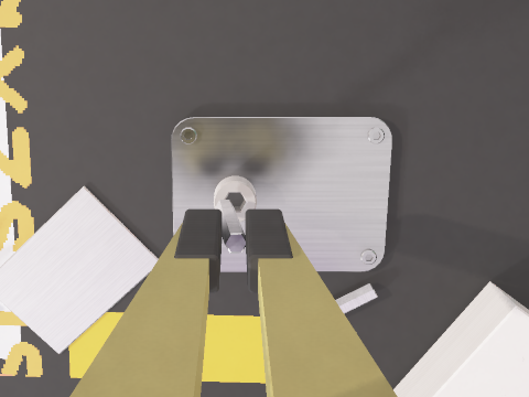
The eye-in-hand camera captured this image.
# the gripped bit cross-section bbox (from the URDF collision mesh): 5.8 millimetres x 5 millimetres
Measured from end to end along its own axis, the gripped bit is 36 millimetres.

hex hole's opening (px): (235, 202)
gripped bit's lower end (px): (224, 207)
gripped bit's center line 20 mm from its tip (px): (230, 225)
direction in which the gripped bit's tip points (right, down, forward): [-0.09, -0.25, 0.96]

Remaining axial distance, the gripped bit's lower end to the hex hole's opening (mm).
Unclear from nearly end-on: roughly 0 to 18 mm. A side view would help.
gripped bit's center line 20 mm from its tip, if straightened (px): (223, 226)
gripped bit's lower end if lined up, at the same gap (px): (235, 205)

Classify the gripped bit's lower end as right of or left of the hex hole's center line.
left

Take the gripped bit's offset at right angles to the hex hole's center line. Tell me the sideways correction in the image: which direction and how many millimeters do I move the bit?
Right, 3 mm

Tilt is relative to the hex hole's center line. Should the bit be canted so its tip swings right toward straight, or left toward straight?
Right
